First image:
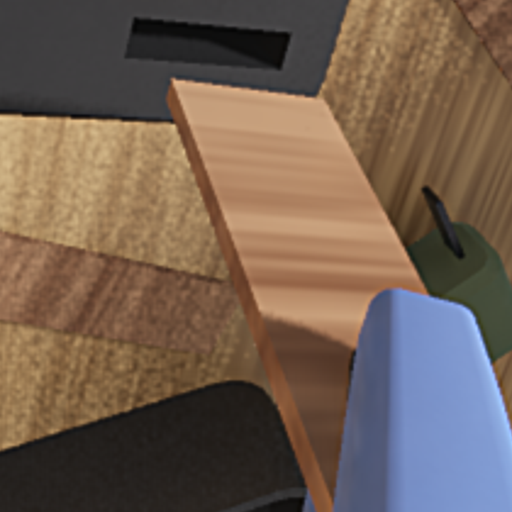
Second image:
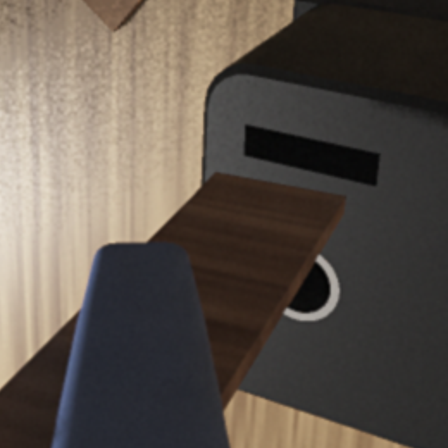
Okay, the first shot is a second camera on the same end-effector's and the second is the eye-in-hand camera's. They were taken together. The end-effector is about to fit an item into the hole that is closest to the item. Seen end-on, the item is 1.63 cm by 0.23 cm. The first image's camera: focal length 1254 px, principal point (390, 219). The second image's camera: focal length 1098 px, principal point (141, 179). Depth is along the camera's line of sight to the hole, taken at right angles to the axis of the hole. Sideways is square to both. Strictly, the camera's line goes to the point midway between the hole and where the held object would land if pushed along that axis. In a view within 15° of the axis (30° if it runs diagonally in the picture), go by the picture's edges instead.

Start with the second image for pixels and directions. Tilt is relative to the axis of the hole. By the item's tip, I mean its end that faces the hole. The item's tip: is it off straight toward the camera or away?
Away, by 8°.
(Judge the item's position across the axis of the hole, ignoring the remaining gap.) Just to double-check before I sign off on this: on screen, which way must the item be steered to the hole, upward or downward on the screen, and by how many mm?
Upward, 0.7 mm
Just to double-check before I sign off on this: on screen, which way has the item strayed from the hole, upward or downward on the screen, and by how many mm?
Downward, 0.7 mm
